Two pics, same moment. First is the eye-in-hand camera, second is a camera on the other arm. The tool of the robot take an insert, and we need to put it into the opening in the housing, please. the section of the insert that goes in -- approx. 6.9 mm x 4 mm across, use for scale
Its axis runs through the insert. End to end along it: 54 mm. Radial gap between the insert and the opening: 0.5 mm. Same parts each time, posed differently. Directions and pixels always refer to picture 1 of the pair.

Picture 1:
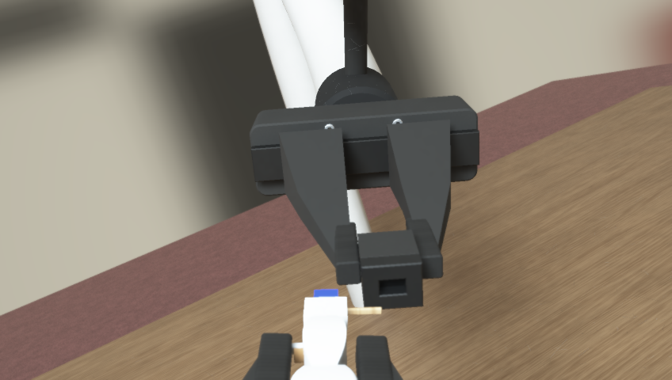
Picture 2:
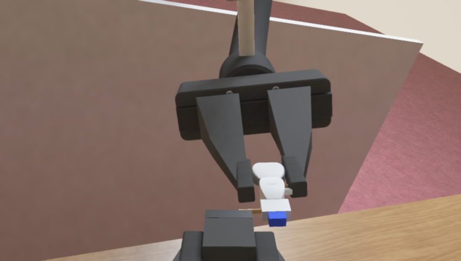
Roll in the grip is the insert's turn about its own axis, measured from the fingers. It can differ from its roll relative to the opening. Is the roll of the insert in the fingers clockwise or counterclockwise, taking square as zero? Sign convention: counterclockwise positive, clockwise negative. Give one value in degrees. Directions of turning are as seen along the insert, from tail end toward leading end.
4
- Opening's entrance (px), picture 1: [392, 287]
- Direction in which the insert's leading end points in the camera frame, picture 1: [0.00, -0.36, 0.93]

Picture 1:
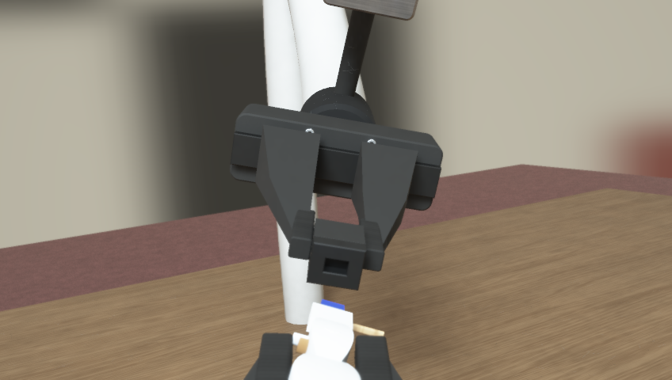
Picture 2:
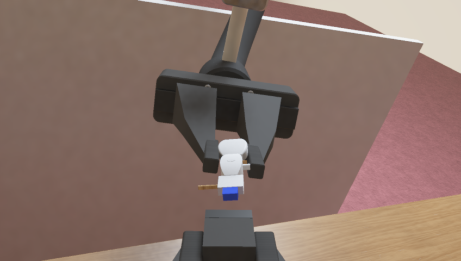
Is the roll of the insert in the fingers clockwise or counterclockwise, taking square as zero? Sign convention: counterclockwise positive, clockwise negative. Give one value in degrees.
-14
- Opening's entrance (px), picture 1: [336, 267]
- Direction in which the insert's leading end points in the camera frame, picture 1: [0.03, -0.20, 0.98]

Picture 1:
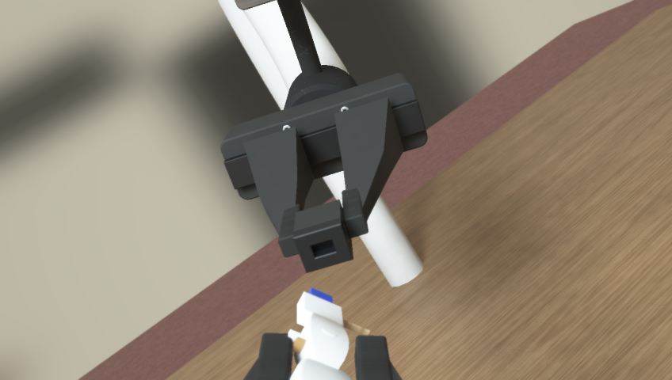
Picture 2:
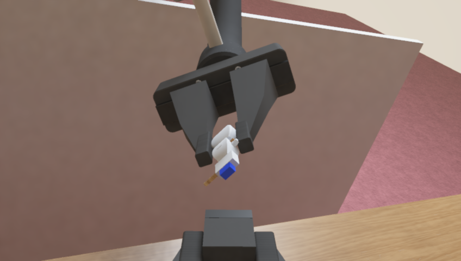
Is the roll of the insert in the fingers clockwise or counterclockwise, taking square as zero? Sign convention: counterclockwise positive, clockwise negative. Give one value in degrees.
-25
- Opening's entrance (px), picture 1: [323, 249]
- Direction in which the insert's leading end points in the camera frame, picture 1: [-0.05, -0.34, 0.94]

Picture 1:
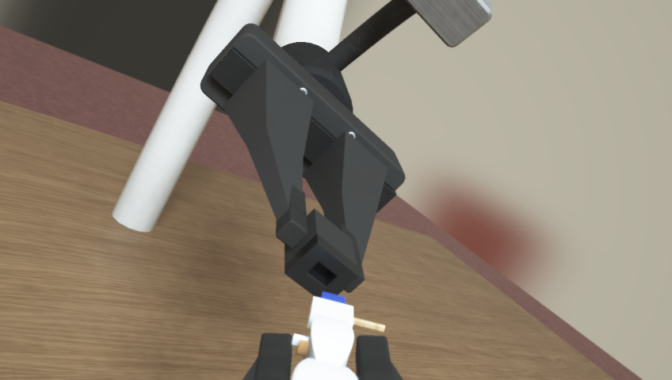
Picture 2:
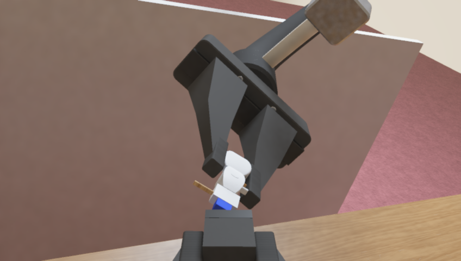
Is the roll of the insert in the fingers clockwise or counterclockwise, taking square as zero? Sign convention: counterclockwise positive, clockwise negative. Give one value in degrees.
-13
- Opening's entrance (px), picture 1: [322, 275]
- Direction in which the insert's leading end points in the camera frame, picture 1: [0.04, -0.30, 0.95]

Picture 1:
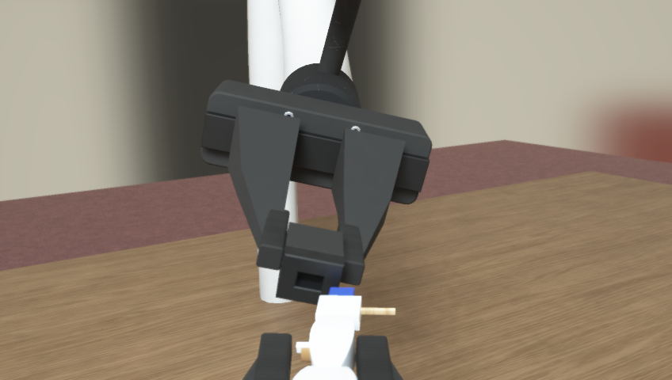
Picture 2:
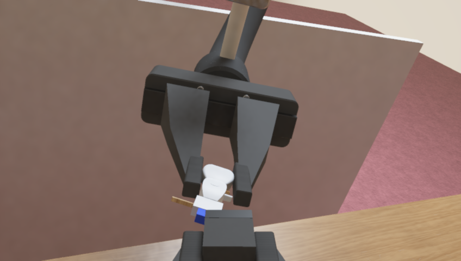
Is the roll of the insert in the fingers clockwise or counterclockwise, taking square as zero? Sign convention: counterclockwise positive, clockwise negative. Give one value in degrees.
6
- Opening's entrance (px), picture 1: [309, 282]
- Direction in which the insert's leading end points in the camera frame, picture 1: [0.11, -0.39, 0.91]
